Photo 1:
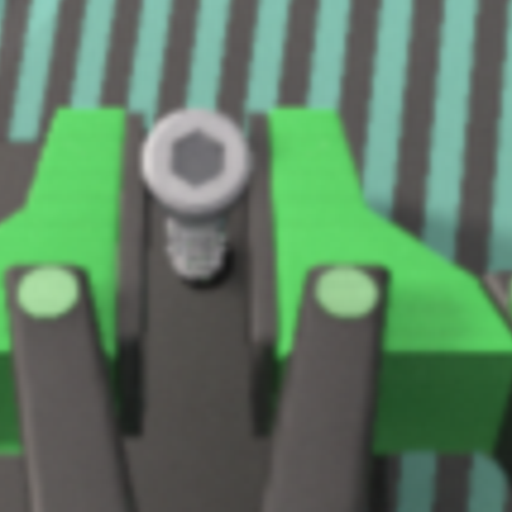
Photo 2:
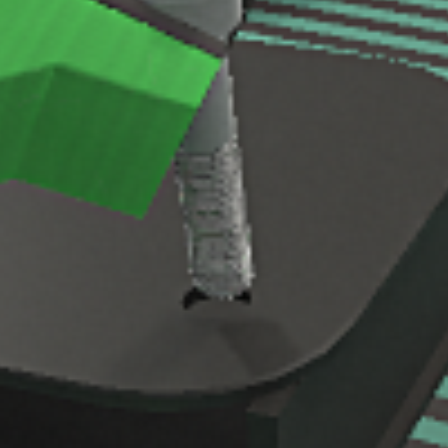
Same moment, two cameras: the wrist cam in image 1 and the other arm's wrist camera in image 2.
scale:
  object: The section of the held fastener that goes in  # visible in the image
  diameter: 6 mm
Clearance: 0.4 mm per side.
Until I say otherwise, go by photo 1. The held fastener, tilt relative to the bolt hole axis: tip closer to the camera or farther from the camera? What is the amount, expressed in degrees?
Farther, 13°
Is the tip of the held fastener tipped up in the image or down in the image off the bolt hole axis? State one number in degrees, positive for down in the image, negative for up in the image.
11
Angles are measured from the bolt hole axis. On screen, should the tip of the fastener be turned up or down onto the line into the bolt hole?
up
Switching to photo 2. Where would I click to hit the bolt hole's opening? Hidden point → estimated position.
(216, 299)
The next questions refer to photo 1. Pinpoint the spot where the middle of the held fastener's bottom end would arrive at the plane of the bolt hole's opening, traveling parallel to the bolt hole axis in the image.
(203, 255)
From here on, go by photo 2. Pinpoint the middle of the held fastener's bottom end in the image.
(223, 277)
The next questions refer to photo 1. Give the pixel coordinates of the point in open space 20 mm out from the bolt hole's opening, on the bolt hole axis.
(150, 238)
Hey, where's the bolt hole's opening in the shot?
(206, 262)
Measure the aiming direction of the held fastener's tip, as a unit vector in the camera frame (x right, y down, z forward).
[0.00, 0.37, 0.93]
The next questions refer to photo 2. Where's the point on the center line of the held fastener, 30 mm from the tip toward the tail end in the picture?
(191, 49)
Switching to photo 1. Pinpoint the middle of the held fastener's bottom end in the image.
(197, 252)
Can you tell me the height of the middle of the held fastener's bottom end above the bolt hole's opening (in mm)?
2.5 mm
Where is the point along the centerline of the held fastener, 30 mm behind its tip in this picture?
(197, 185)
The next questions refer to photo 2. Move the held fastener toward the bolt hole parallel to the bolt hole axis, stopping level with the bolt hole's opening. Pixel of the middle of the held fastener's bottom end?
(224, 299)
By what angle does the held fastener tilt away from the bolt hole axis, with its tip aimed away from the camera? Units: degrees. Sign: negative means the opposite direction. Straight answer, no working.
17
